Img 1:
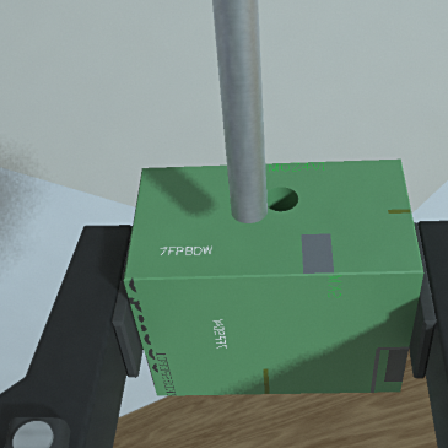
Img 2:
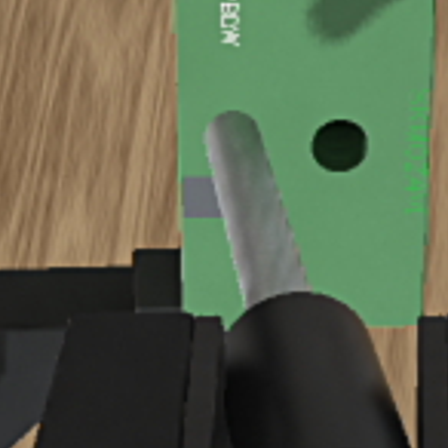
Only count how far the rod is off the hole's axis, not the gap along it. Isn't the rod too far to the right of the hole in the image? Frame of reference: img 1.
No

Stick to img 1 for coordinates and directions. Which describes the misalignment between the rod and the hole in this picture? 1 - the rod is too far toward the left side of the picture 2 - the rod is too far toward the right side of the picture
1

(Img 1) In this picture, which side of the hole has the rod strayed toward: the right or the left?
It has strayed toward the left.

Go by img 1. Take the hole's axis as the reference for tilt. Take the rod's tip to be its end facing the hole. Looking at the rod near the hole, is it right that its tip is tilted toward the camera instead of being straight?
Yes

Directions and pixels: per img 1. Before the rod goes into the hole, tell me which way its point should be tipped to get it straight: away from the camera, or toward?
Away

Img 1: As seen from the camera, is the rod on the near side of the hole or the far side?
near
